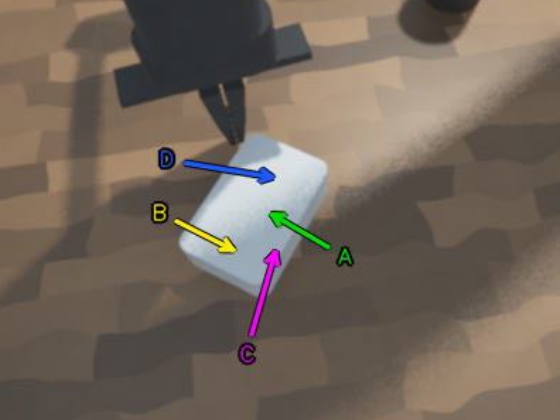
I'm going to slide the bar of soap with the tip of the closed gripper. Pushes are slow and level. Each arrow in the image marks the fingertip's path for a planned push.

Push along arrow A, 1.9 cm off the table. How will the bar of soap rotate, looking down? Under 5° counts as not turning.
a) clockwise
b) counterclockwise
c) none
c
